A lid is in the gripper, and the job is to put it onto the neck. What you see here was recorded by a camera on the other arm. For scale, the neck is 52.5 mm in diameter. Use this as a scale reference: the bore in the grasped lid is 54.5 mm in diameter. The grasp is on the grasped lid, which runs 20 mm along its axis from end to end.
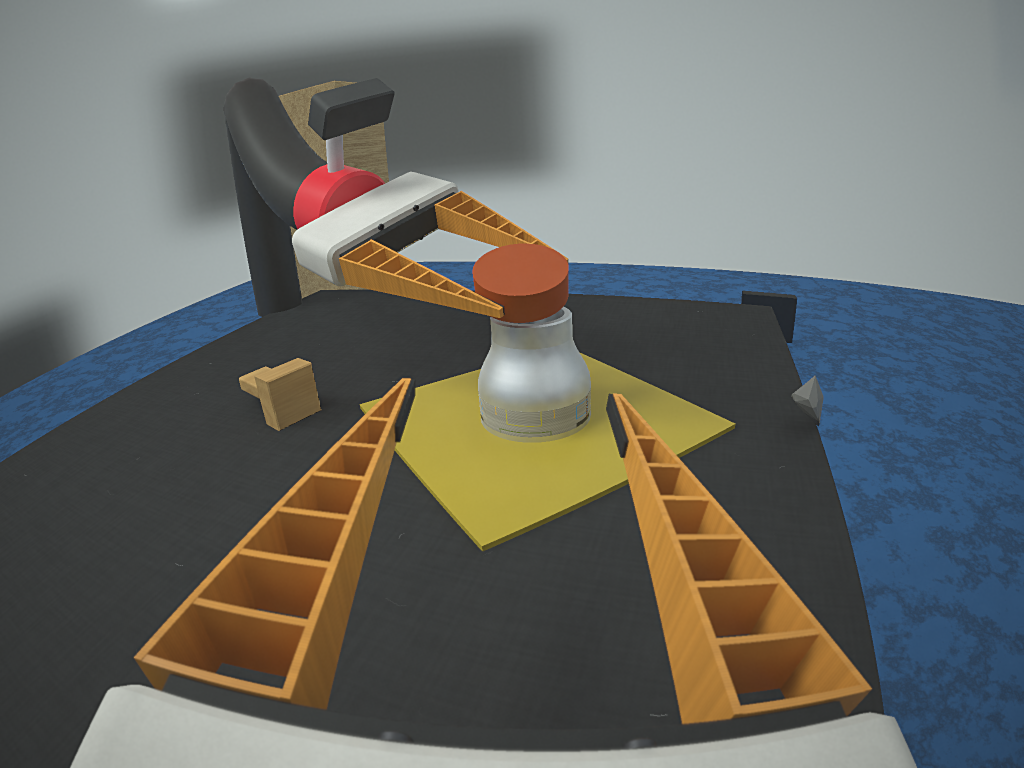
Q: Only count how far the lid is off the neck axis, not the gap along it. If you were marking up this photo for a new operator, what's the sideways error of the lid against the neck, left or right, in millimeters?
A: Left, 5.0 mm

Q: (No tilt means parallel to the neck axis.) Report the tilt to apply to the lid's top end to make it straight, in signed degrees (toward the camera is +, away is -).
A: -21°
